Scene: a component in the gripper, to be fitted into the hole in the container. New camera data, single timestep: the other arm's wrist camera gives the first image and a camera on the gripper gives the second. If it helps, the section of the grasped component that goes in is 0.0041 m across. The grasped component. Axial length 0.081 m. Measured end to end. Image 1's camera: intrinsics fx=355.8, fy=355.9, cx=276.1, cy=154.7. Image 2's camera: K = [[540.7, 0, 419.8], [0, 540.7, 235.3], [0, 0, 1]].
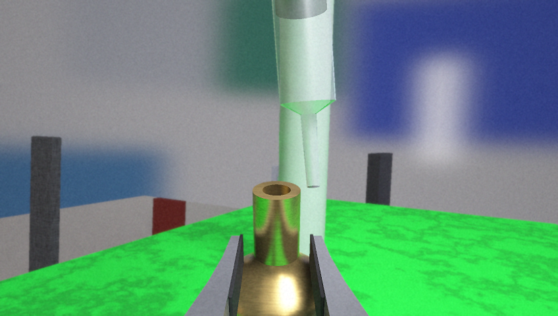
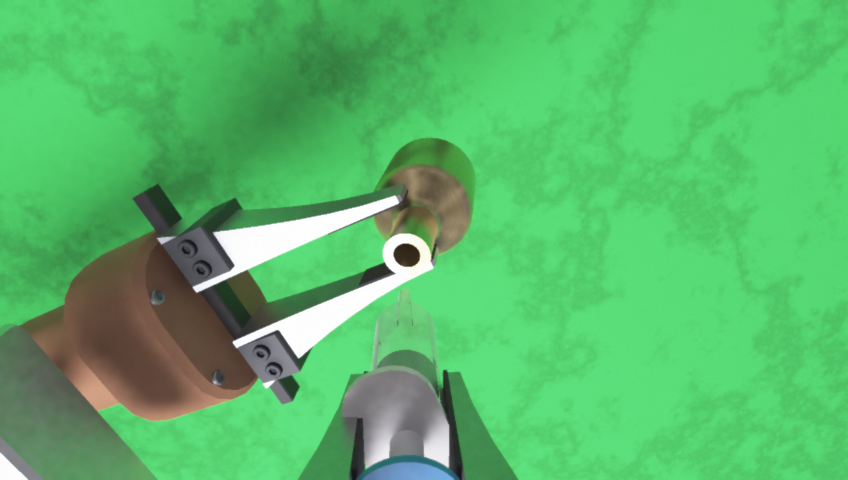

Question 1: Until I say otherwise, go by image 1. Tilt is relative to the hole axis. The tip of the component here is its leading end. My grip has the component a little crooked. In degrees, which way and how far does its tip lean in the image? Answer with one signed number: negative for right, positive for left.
-5°
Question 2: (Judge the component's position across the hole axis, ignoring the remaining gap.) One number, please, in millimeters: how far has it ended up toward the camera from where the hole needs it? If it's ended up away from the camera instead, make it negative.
+5 mm
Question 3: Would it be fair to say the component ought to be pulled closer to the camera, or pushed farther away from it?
pushed
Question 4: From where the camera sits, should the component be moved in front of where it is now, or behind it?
behind
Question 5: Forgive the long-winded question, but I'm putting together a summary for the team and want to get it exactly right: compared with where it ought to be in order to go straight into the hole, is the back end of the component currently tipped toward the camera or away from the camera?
Away
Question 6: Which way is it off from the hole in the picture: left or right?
Right
